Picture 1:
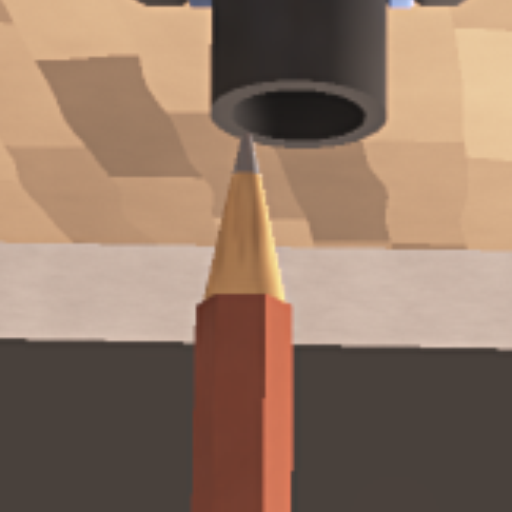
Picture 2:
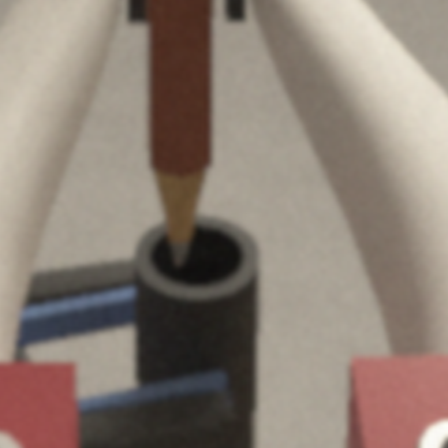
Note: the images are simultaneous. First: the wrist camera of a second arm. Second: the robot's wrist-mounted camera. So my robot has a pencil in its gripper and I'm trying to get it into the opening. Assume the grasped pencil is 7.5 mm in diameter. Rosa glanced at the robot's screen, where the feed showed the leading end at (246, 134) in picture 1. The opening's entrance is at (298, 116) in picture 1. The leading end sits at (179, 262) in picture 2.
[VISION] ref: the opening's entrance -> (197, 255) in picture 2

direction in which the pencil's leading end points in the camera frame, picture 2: [0.00, 0.92, 0.40]
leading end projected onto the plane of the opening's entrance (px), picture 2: (179, 280)
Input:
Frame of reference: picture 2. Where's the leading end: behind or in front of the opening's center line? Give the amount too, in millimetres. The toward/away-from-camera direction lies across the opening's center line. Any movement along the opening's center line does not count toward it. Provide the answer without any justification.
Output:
in front, 4.1 mm
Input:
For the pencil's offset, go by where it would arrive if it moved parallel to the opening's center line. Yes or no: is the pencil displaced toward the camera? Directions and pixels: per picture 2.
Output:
Yes
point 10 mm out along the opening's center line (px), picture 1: (297, 236)
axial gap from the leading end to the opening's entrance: 2.4 mm
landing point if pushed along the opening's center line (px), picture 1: (247, 105)
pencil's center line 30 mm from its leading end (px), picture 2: (179, 26)
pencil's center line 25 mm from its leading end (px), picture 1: (242, 447)
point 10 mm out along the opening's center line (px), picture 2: (197, 181)
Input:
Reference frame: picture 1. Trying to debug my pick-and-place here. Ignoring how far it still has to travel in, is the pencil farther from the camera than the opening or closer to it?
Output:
Closer
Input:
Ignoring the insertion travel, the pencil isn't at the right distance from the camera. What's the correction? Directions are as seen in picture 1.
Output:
Move it farther from the camera.
